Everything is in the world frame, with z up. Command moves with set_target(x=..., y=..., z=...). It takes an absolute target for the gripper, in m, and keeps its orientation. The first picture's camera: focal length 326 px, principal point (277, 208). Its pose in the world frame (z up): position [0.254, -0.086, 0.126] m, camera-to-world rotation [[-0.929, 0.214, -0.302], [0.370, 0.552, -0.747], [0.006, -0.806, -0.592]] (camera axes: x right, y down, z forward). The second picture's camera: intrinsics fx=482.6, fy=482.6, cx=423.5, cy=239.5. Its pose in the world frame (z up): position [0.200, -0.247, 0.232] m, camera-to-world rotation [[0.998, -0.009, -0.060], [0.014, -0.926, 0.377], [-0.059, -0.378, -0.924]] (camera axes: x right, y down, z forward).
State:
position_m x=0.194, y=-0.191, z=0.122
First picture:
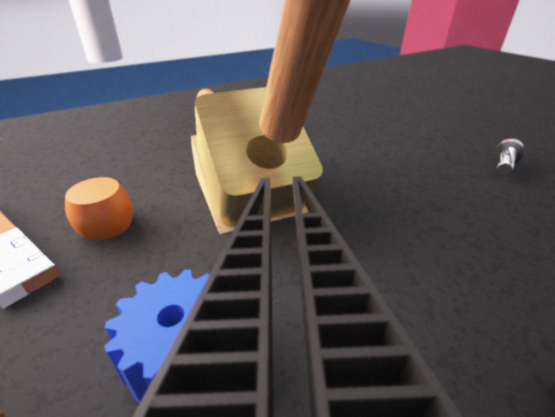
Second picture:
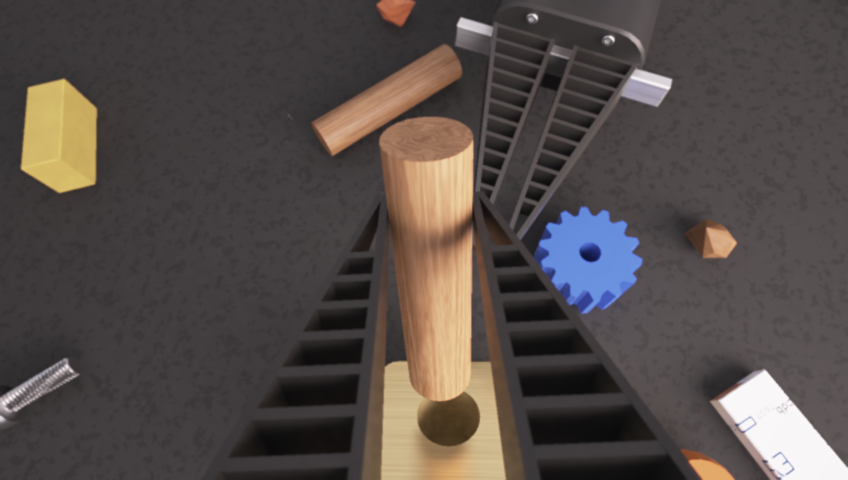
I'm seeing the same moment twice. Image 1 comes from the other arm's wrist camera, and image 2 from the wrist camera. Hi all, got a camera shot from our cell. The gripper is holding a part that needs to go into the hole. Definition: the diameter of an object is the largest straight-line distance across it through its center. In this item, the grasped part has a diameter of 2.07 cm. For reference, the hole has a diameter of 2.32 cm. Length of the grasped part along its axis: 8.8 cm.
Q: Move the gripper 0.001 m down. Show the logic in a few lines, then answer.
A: Now at x=0.194, y=-0.191, z=0.122
Move by x=0.000, y=0.000, z=-0.001
x: 0.194 + 0.000 = 0.194
y: -0.191 + 0.000 = -0.191
z: 0.122 - 0.001 = 0.121
Answer: set_target(x=0.194, y=-0.191, z=0.121)
